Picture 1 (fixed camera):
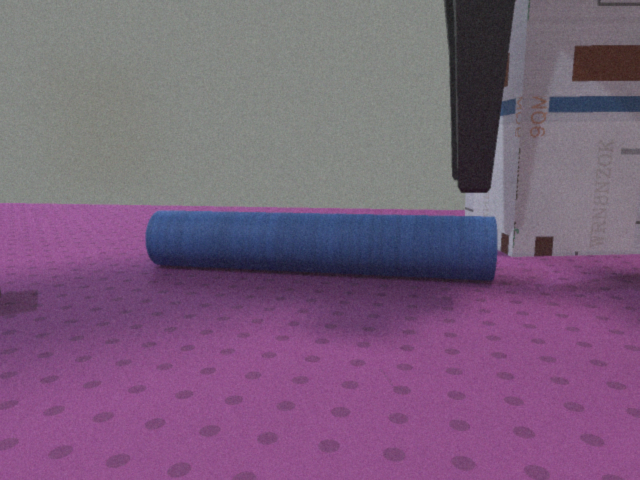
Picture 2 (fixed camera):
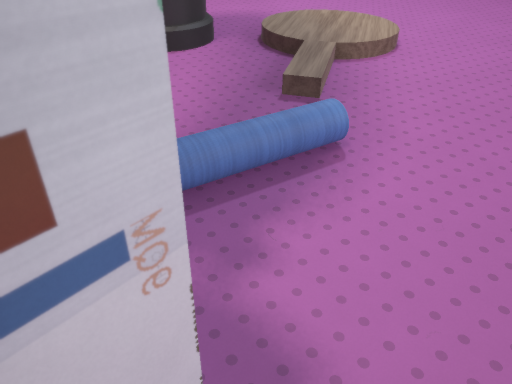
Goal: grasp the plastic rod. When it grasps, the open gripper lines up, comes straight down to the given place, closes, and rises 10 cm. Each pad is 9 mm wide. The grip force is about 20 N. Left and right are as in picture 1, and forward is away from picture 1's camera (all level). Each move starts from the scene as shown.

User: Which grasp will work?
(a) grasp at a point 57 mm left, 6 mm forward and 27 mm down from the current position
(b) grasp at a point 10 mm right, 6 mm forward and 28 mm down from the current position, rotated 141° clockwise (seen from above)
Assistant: (a)

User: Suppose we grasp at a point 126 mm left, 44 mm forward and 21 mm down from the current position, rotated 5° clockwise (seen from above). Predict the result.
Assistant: The fingers miss it, and close on air.

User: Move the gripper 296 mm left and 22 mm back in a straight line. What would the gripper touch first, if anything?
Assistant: Nothing

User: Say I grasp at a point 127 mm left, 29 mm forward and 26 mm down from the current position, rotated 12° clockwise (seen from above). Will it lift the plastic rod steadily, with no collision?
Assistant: No

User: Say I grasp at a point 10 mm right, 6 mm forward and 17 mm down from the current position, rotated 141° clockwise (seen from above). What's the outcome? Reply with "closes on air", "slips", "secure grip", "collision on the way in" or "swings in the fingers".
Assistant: slips

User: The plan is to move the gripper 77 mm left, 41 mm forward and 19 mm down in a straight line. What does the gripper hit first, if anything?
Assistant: The plastic rod
